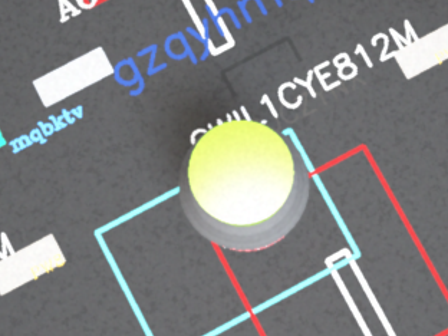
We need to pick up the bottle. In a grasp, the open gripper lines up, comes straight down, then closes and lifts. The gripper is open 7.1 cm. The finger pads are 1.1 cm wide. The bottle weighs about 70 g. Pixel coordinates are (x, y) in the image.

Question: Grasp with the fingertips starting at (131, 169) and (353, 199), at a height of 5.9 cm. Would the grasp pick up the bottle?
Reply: Yes.
